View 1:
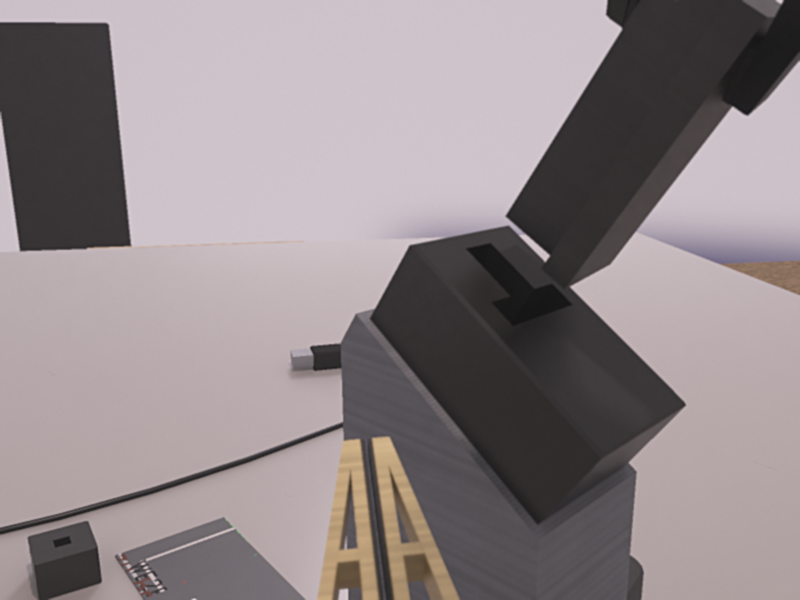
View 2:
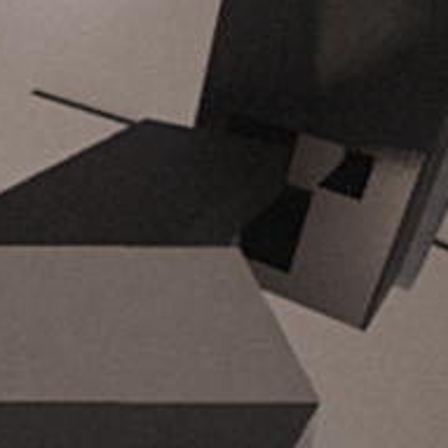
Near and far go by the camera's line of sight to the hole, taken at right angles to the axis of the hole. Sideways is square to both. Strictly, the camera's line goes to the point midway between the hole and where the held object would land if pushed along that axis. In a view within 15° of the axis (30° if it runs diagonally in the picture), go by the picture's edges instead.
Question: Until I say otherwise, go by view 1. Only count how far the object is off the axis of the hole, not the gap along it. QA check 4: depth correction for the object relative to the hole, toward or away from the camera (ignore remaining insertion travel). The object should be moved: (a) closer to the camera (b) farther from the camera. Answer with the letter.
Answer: a

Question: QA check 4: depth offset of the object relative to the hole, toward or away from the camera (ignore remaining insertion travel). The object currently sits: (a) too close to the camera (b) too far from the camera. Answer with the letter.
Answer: b

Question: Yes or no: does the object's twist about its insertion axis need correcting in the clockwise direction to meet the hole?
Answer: Yes

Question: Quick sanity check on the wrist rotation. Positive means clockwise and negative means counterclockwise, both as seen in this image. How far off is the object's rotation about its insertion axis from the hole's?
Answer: -7°

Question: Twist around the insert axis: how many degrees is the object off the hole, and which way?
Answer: 7°, counterclockwise

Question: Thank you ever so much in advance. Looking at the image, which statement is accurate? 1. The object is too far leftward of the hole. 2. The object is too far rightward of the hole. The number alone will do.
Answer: 2
